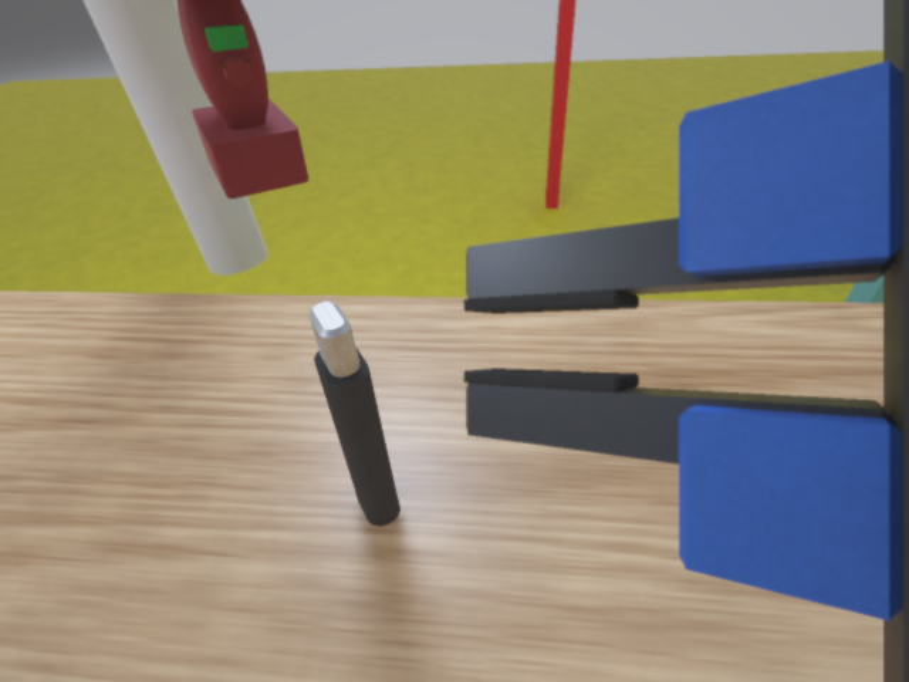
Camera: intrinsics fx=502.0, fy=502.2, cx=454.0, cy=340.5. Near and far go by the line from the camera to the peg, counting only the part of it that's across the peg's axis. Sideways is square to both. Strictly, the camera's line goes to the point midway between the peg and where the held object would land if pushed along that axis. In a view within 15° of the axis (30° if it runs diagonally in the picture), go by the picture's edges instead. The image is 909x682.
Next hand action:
Move the held piece 7.7 mm to the right and 15.8 mm away from the viewer. Then push it straight on.
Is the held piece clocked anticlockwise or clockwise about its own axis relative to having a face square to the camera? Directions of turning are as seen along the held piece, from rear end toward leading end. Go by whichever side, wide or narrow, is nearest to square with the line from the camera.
anticlockwise
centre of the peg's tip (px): [328, 315]
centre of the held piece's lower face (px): [256, 169]
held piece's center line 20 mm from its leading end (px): [231, 79]
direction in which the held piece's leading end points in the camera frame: [0.02, 0.75, 0.66]
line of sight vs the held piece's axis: 70 deg
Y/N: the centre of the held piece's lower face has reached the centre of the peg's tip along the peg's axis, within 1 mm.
no
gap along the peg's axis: 58.0 mm
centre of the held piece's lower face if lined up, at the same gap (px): [281, 144]
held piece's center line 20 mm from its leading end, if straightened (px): [228, 79]
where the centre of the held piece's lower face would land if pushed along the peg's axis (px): [312, 349]
